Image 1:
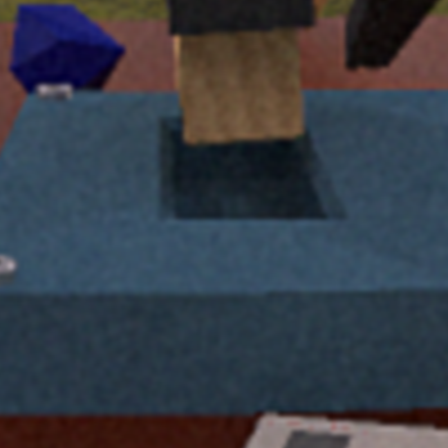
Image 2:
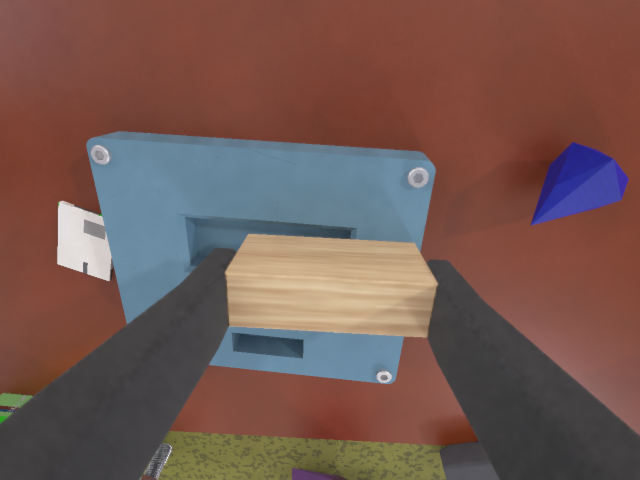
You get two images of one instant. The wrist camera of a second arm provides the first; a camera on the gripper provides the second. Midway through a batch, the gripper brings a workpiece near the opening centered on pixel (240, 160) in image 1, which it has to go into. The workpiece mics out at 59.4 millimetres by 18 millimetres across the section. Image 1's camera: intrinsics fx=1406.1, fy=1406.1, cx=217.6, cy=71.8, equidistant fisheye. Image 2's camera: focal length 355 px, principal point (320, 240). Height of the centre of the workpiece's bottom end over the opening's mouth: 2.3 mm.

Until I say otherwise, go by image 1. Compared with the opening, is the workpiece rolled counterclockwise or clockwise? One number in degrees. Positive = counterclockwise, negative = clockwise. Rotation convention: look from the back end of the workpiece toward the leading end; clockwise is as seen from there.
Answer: 0
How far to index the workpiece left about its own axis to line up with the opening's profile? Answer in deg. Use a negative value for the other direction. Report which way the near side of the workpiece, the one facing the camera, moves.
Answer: 0
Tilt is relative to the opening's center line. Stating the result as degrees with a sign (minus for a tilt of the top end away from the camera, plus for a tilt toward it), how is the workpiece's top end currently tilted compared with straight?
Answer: -3°
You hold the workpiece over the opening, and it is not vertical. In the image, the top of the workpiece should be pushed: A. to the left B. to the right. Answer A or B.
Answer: B
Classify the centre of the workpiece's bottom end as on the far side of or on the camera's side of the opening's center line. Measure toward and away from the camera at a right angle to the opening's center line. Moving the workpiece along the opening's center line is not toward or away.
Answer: Far side
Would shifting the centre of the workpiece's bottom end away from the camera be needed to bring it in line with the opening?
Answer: No
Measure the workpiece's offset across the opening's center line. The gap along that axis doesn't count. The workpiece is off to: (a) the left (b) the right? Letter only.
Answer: a
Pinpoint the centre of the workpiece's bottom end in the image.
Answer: (233, 113)
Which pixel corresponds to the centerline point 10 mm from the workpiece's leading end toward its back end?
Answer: (230, 55)
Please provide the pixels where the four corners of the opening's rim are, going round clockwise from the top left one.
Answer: (170, 118), (289, 117), (331, 214), (174, 216)
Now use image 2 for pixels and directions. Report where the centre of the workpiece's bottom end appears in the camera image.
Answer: (329, 260)
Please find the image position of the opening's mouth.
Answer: (265, 251)
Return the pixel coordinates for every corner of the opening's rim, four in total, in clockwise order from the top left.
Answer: (182, 218), (351, 232), (346, 282), (188, 268)
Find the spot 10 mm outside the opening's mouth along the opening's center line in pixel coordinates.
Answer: (259, 264)
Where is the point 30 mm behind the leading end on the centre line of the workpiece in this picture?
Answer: (329, 304)
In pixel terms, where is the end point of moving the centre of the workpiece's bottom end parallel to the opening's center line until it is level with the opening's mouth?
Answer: (330, 257)
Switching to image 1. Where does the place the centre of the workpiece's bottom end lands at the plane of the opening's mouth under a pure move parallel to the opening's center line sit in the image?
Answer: (233, 126)
